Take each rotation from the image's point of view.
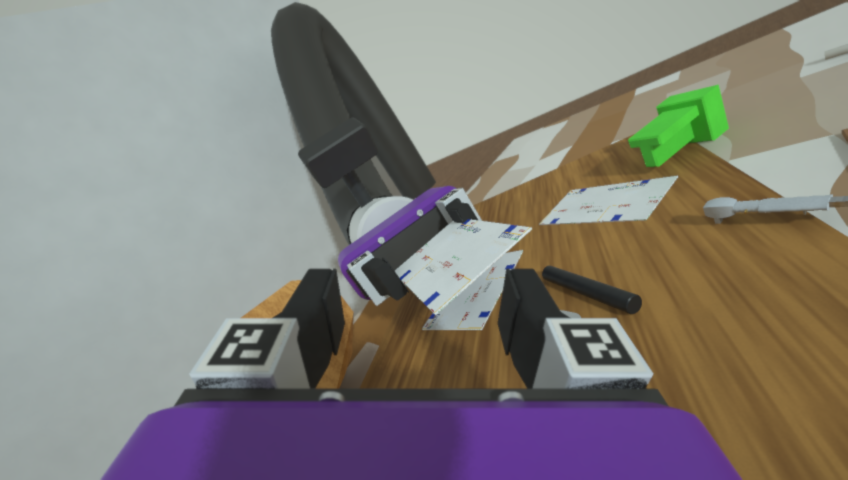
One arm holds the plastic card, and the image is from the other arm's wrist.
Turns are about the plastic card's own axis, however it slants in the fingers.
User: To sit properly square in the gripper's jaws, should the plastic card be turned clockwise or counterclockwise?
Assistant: clockwise

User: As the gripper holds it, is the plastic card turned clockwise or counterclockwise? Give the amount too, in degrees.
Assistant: counterclockwise, 5°
